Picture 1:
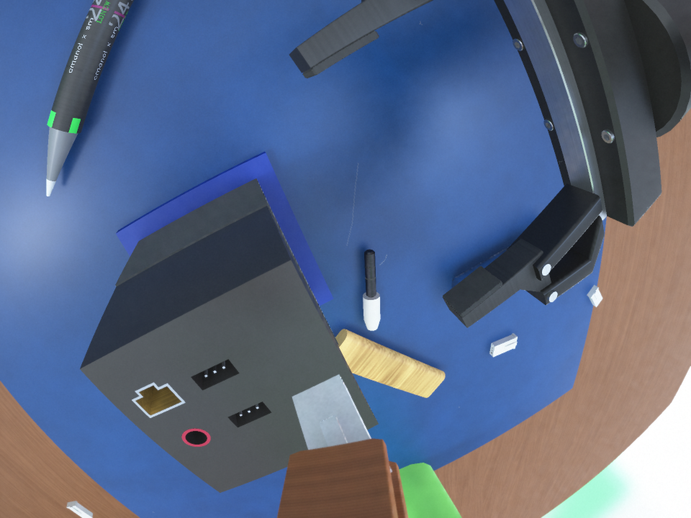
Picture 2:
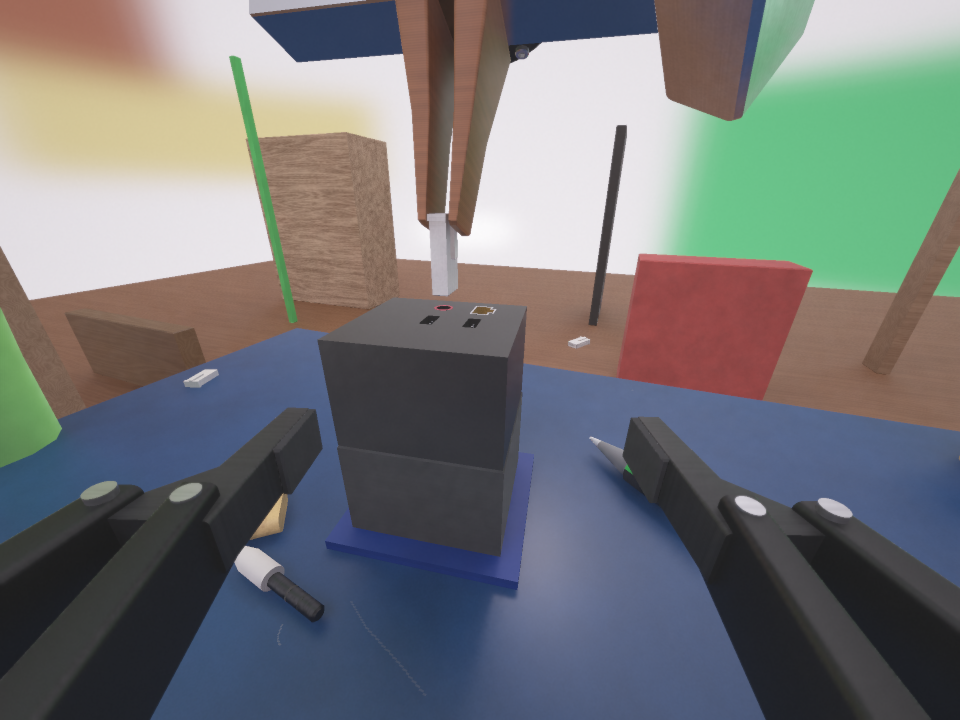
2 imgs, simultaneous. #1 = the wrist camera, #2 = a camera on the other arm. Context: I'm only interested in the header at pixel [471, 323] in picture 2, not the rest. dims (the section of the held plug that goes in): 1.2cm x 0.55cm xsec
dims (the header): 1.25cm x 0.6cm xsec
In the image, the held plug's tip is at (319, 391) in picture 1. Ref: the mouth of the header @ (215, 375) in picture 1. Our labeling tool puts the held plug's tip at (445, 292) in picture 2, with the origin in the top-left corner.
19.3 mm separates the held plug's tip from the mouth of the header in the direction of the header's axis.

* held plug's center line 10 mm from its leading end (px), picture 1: (331, 422)
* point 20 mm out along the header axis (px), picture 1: (218, 429)
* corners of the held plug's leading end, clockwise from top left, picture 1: (291, 395), (338, 373), (346, 387), (301, 409)
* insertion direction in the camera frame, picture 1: [-0.31, -0.39, 0.87]
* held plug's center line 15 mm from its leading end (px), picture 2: (444, 247)
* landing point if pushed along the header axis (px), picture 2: (447, 343)
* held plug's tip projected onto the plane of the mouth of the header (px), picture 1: (301, 343)
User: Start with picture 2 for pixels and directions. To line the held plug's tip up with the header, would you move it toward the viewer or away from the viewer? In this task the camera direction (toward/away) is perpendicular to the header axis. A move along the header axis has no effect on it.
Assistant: away
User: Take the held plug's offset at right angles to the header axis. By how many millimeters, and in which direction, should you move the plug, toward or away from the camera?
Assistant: 23.9 mm away from the camera
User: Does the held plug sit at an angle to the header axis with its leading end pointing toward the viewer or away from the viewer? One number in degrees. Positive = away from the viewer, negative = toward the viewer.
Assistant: 0.0
